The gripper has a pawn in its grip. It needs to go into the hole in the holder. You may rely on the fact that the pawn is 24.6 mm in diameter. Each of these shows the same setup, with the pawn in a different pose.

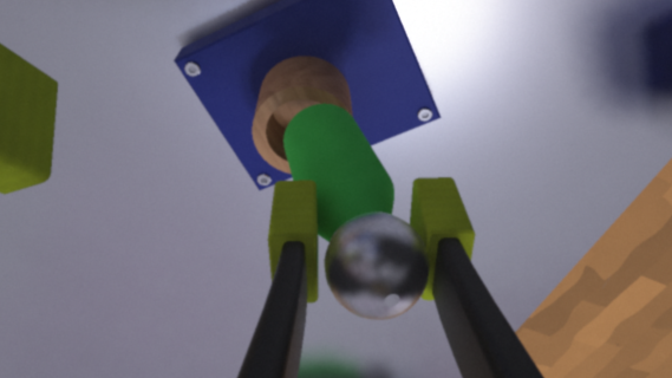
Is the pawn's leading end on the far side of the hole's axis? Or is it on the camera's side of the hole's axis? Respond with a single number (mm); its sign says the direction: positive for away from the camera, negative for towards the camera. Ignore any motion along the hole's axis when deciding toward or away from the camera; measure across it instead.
-5.2
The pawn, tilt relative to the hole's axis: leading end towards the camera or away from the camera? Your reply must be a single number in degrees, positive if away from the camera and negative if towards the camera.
6
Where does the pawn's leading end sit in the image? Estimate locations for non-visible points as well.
(321, 138)
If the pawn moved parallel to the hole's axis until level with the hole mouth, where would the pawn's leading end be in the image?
(321, 120)
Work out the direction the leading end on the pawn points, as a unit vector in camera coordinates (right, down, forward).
[-0.19, -0.40, 0.89]

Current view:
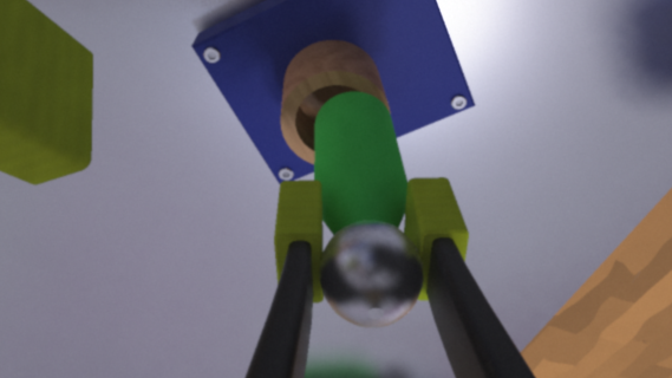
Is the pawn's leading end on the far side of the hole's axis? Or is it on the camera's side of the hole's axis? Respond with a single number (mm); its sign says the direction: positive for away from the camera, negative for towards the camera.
1.3
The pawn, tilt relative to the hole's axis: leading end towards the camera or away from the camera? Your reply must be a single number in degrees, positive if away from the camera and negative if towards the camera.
0
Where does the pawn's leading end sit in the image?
(353, 125)
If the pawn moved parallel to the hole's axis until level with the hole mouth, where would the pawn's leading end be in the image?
(352, 123)
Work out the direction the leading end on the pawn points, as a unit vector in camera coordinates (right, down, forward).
[-0.02, -0.49, 0.87]

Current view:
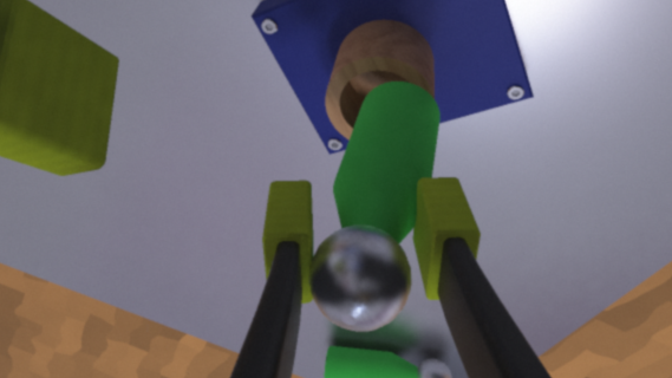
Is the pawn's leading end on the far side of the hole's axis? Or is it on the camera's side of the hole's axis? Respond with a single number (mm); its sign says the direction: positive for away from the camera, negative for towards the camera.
-1.2
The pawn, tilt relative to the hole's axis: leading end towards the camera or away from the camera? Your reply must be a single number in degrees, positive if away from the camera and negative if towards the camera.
0
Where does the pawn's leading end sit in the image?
(400, 114)
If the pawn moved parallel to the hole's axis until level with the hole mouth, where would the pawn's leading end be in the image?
(401, 104)
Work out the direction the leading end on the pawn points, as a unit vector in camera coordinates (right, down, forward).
[0.24, -0.57, 0.79]

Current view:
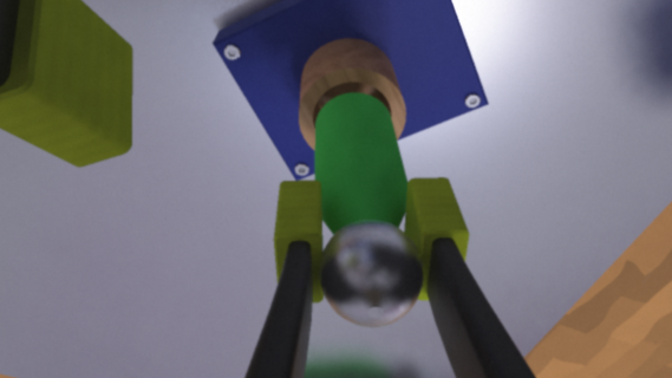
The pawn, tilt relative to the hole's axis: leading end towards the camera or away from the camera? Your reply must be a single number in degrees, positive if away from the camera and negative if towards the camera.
1
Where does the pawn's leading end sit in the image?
(353, 126)
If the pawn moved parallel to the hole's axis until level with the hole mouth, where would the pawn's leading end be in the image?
(352, 118)
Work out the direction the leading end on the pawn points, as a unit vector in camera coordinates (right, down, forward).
[-0.02, -0.49, 0.87]

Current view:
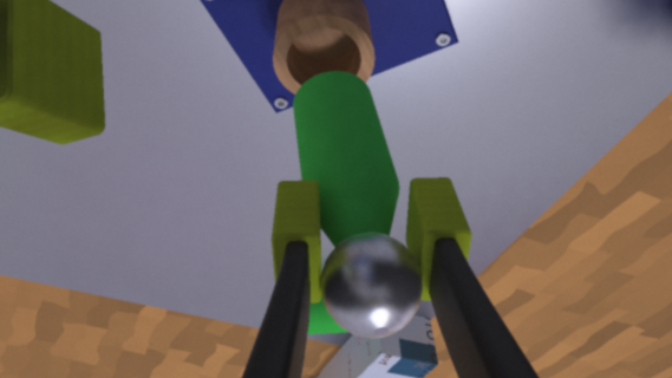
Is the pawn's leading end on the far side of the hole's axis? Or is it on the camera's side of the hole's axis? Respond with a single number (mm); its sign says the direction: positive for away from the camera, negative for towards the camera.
-0.9
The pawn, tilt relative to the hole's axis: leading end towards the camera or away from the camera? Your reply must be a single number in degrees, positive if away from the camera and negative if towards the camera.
-1
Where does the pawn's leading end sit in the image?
(332, 103)
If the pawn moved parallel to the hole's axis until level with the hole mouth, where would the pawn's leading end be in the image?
(330, 58)
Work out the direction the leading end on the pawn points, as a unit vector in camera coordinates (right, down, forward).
[-0.13, -0.65, 0.75]
